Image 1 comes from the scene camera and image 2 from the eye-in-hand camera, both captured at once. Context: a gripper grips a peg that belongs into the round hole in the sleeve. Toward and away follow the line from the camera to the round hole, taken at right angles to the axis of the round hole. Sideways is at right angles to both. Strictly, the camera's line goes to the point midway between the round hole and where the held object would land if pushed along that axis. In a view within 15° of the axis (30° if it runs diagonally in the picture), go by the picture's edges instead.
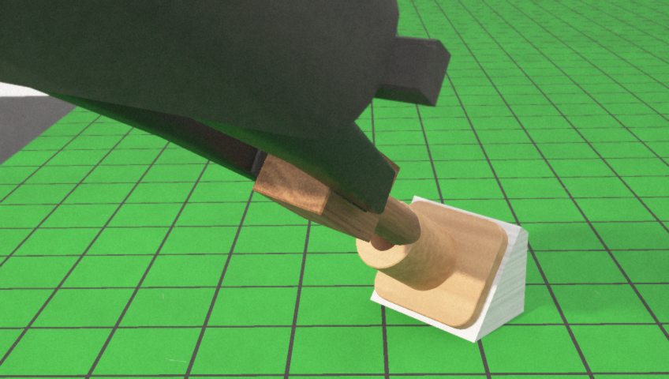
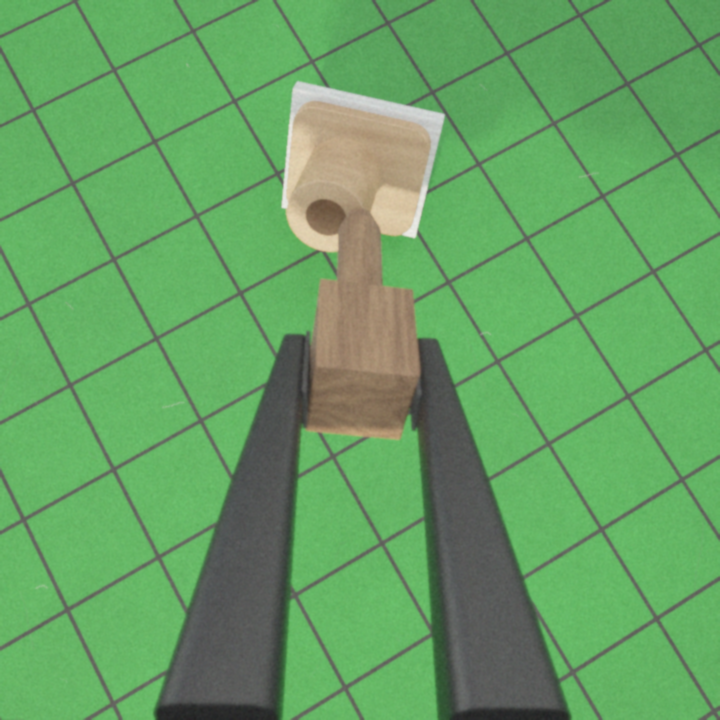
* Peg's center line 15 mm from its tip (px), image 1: (392, 220)
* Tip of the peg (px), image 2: (359, 219)
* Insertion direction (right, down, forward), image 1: [0.58, 0.36, 0.73]
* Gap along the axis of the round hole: 1 mm
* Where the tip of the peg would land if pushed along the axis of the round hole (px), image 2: (359, 217)
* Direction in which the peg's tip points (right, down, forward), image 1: [0.45, 0.29, 0.84]
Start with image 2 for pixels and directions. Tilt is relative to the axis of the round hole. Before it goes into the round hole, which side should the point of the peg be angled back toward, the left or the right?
It should be angled back toward the right.
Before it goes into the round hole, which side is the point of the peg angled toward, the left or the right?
It's angled toward the left.
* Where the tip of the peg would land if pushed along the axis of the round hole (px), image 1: (411, 233)
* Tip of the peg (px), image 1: (410, 232)
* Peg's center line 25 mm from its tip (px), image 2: (359, 271)
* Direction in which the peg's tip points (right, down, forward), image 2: [0.00, -0.70, 0.71]
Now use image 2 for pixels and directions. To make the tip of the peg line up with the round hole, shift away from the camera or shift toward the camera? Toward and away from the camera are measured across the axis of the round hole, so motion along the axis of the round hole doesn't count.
Away
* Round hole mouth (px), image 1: (385, 233)
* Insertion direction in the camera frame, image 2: [0.17, -0.66, 0.73]
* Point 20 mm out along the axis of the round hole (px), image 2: (311, 255)
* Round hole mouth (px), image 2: (326, 217)
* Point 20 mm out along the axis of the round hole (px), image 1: (351, 213)
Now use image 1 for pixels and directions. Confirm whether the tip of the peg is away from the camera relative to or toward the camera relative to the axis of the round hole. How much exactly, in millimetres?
9 mm toward
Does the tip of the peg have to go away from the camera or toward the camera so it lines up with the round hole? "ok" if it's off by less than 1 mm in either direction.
Away
